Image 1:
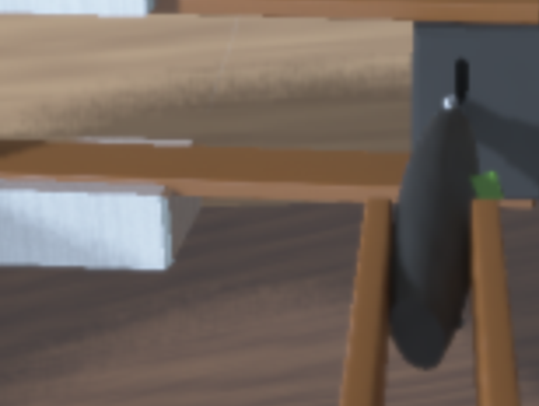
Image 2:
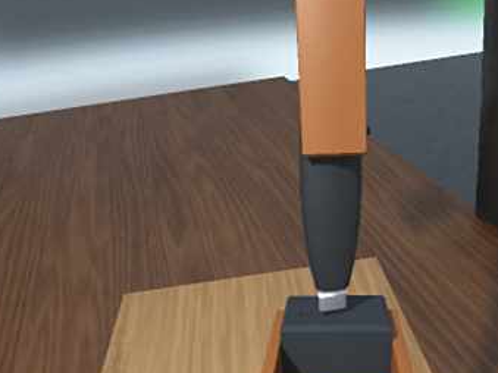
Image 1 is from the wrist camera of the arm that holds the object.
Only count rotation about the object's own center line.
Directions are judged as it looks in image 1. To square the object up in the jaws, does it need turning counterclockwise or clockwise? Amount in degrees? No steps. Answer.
Clockwise, 20°
